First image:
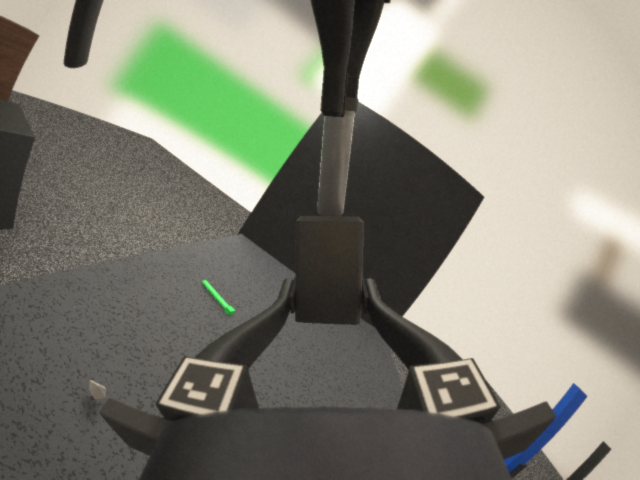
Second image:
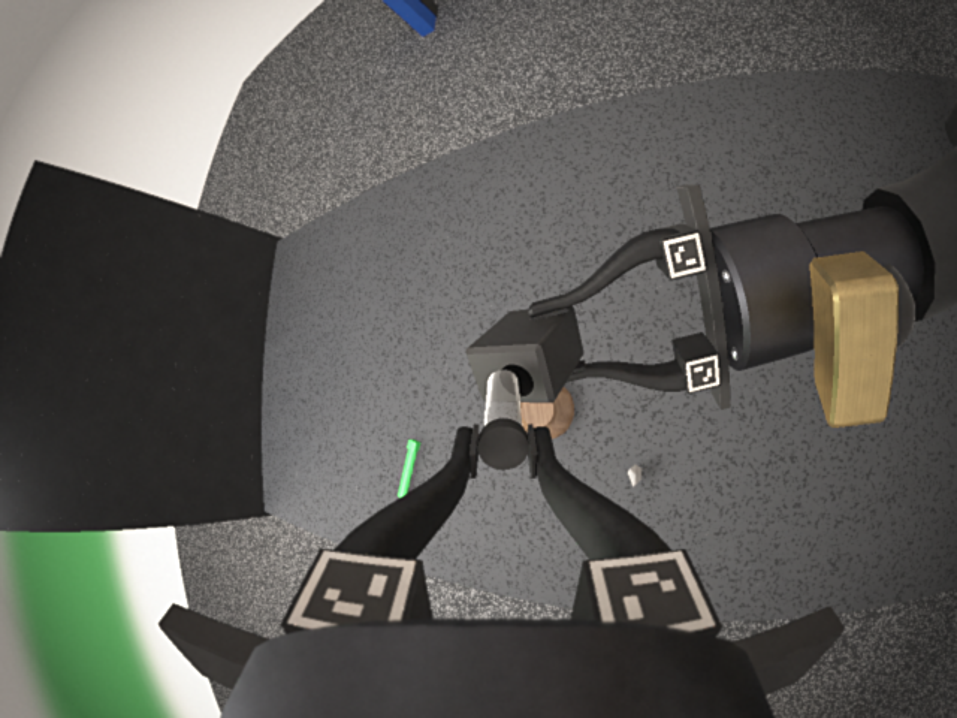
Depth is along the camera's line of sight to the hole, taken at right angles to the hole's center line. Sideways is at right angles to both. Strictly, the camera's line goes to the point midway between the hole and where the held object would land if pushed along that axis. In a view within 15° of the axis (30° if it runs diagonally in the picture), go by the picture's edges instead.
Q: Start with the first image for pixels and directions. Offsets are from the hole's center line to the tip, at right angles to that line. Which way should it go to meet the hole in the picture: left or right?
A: Left
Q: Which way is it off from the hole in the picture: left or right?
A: Right
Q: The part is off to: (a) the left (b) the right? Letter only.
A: b
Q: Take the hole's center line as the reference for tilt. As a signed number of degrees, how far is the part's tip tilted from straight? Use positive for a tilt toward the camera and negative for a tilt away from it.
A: -29.9°
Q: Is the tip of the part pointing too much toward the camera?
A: No
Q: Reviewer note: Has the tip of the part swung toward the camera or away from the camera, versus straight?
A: The tip has swung 29.9° away from the camera.
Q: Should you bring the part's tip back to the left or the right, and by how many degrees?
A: The right, 4.2°
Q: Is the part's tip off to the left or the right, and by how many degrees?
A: The left, 4.2°
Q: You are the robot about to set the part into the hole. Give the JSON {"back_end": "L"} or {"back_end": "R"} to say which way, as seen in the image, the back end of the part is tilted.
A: {"back_end": "R"}
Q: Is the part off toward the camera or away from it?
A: away
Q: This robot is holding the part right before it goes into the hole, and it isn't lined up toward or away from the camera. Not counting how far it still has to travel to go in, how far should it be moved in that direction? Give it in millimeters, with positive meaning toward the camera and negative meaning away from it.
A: +4.6 mm
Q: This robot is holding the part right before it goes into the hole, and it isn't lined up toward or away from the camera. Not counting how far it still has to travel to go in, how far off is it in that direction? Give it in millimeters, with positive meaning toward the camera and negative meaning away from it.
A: -4.6 mm
